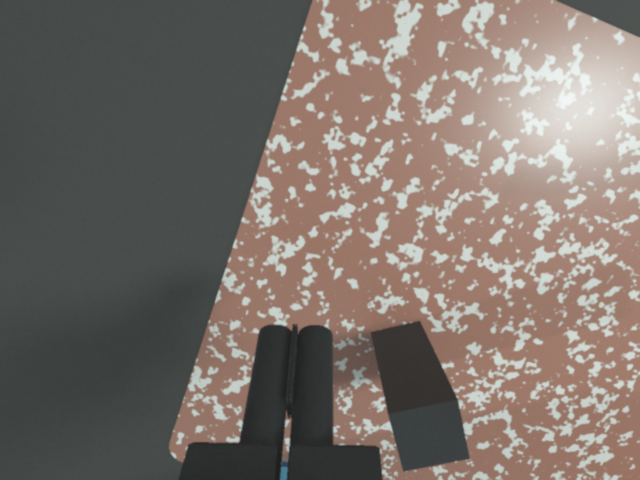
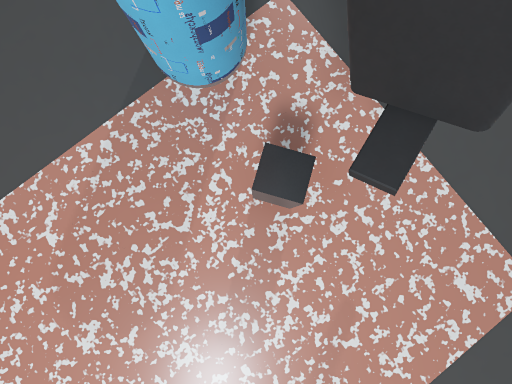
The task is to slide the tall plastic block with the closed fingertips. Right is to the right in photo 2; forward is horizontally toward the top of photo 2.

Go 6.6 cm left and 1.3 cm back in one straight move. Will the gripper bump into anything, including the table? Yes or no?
No
